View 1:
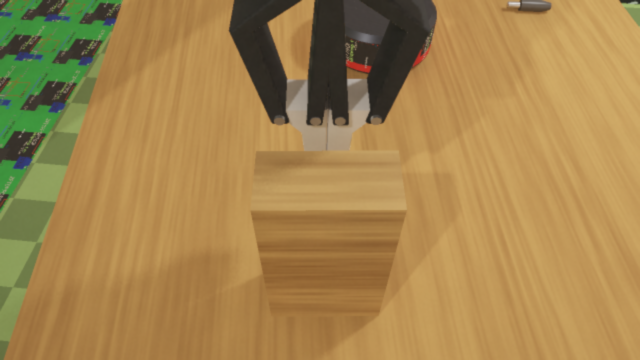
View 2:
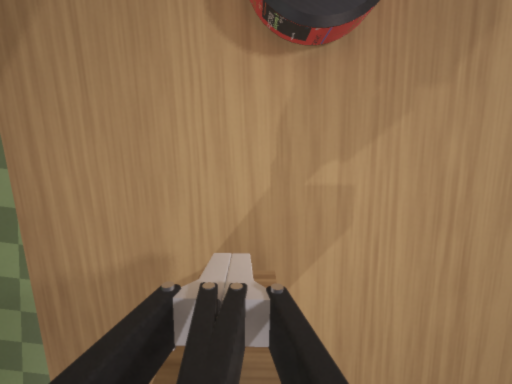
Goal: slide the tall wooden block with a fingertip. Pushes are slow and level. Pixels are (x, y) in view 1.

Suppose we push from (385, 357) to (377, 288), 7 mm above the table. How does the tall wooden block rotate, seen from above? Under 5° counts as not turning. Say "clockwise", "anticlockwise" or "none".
anticlockwise
